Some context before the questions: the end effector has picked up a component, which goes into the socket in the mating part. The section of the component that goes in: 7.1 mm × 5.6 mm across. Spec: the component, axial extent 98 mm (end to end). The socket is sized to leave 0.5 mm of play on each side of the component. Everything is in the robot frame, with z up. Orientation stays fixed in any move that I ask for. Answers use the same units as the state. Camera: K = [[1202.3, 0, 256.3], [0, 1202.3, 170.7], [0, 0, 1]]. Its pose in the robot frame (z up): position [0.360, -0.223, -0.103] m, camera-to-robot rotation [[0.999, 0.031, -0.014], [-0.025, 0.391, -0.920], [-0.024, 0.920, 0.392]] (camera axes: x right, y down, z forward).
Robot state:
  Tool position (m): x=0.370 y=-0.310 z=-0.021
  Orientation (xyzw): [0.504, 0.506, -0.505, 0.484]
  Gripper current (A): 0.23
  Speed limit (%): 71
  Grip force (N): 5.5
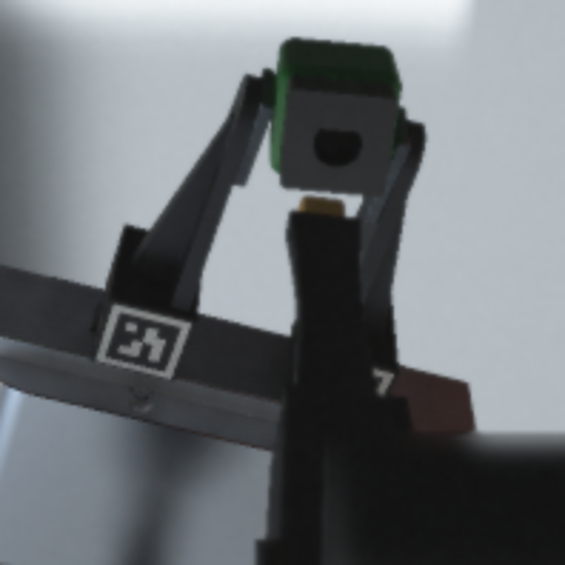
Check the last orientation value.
[0.504, 0.506, -0.505, 0.484]
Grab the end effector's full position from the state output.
x=0.370 y=-0.310 z=-0.021
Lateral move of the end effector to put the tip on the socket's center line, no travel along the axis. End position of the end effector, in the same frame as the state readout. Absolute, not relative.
x=0.373 y=-0.310 z=-0.024
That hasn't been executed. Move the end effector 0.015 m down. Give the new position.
x=0.370 y=-0.310 z=-0.036
